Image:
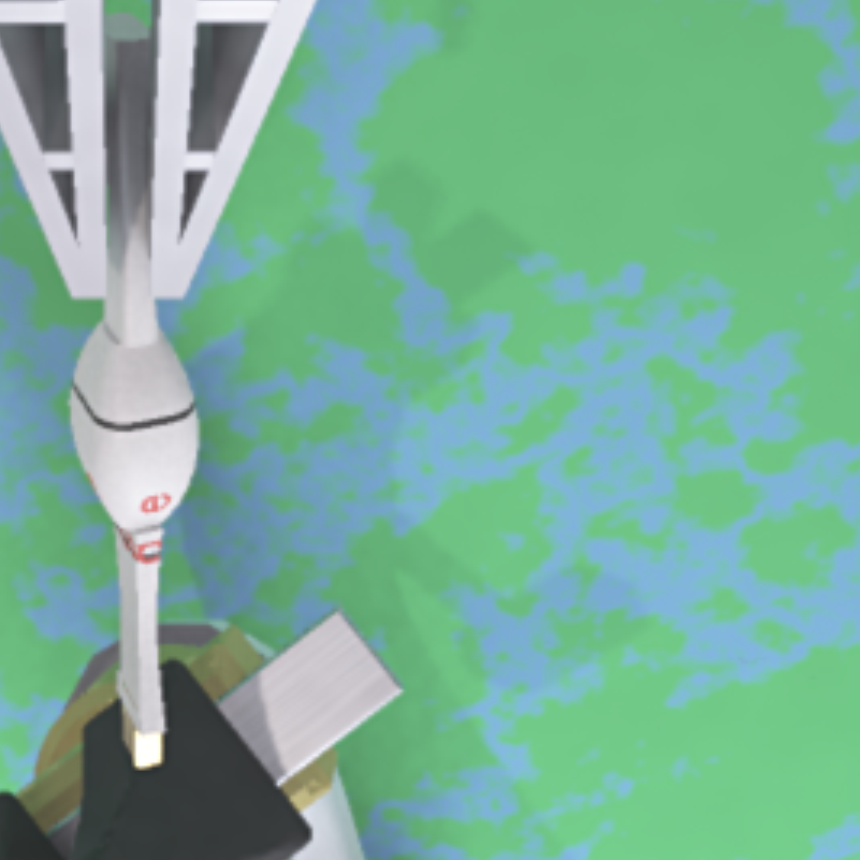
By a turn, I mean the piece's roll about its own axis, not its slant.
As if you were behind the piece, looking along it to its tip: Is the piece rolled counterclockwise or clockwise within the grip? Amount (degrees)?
18.5 degrees counterclockwise
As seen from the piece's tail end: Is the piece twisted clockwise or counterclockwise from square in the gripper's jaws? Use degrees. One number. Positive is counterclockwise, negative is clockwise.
18.5
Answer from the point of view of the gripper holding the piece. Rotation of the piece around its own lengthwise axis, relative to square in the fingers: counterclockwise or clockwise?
Counterclockwise
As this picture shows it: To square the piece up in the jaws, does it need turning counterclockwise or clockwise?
Clockwise
